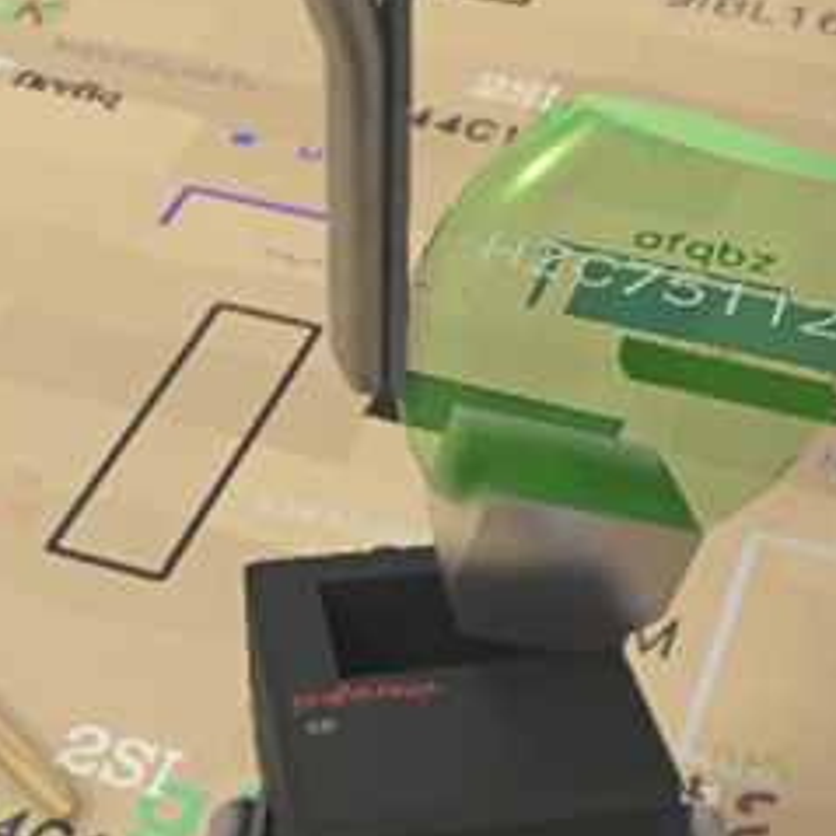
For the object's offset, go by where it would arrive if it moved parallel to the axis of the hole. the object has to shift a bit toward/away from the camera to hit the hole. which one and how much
away, 2.7 mm
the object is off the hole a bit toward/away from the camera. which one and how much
toward, 2.7 mm
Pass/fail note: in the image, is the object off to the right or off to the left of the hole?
Off to the right
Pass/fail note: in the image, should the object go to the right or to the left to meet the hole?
To the left
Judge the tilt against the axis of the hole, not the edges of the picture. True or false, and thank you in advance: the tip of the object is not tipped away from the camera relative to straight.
True
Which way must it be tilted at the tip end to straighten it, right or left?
right
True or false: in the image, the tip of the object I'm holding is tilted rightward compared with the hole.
False
